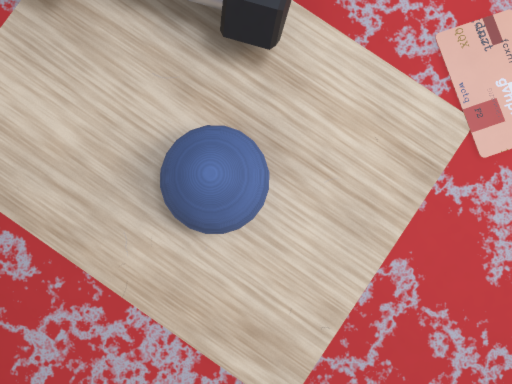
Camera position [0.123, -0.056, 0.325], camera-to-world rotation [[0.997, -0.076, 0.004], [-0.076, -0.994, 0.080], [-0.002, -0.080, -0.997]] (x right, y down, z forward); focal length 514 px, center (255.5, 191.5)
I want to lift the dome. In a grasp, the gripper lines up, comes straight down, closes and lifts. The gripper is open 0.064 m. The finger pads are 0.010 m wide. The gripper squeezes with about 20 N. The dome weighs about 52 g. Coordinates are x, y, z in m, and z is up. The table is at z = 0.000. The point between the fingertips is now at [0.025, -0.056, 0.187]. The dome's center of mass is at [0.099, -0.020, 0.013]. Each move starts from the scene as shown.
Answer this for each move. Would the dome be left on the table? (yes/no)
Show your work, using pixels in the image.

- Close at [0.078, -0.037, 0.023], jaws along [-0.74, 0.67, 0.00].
Open fingertips: [136, 174] and [221, 240]
Their height above the table: 0.023 m
Way in: clear.
The fingers overlap it by 0.004 m from their tips.
They meet a corner or a slope.
That's too steep for friction to hold.
Answer: yes

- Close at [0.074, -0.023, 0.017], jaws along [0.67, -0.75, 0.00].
Open fingertips: [133, 148] and [208, 221]
Their height above the table: 0.017 m
Way in: a finger hits the dome at [215, 215].
Answer: yes
